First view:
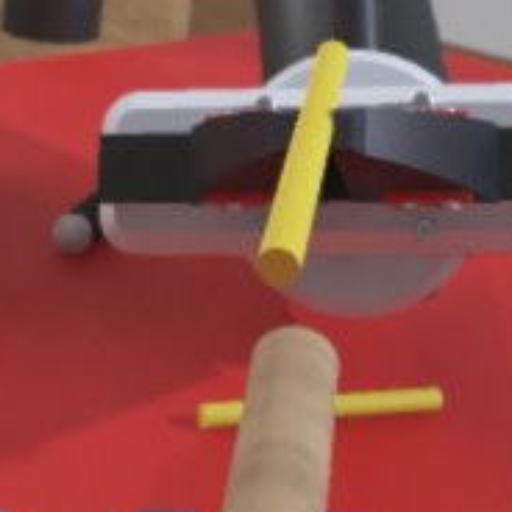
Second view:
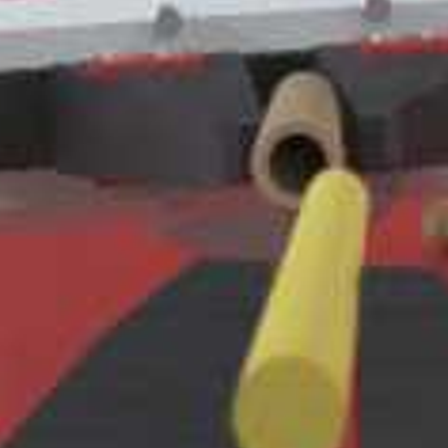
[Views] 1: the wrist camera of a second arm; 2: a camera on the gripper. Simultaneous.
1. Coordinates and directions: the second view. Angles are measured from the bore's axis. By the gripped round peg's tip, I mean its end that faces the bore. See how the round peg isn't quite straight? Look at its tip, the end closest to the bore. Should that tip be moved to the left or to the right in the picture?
Left

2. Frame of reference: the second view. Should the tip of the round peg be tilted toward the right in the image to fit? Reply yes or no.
no

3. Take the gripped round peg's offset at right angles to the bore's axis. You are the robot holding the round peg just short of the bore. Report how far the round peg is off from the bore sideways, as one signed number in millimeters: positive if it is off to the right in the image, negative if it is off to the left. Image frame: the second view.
+4.1 mm

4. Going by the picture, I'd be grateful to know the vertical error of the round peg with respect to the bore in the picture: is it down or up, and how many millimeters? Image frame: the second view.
Down, 0.7 mm

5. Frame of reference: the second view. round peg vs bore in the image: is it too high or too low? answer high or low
low
